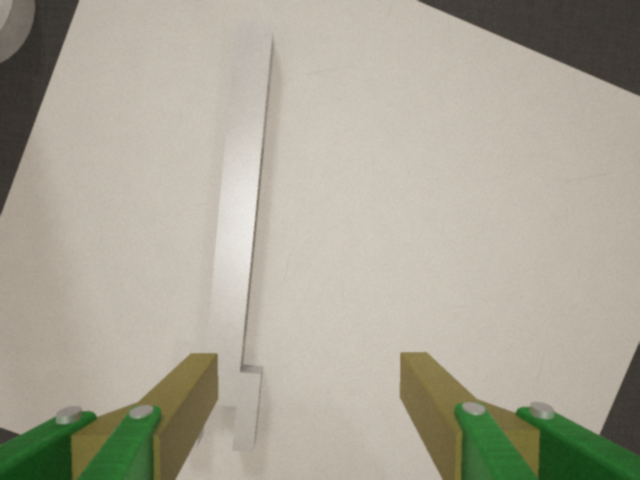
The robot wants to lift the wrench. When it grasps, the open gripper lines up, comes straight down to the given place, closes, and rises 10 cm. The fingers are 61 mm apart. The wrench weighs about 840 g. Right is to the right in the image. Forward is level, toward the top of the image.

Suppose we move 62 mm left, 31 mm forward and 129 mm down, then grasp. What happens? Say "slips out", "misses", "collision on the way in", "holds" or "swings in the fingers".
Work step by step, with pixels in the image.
Open fingertips: (174, 253) and (264, 253)
Their height above the table: 7 mm
Way in: clear.
The fingers overlap it by 7 mm from their tips.
Width at the pads: 24 mm
Once gripped, the pads press on it head-on.
Weight: about 840 g
Center of mass: (234, 259), 5 mm horizontally from the middle of where it's gripped
The pads can hold that.
Answer: holds

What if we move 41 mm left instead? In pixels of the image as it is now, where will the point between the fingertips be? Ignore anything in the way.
(186, 377)

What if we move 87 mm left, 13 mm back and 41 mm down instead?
(114, 368)
